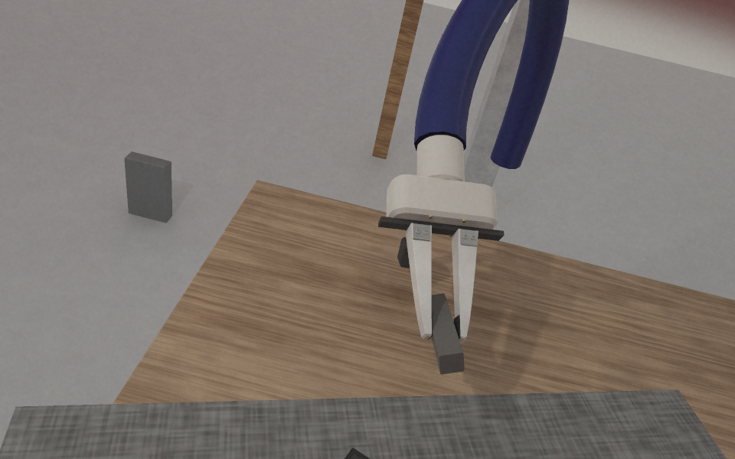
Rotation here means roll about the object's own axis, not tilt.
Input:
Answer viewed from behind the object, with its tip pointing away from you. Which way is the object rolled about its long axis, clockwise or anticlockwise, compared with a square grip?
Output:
clockwise

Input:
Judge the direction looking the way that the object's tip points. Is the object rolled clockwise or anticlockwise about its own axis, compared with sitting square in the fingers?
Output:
clockwise
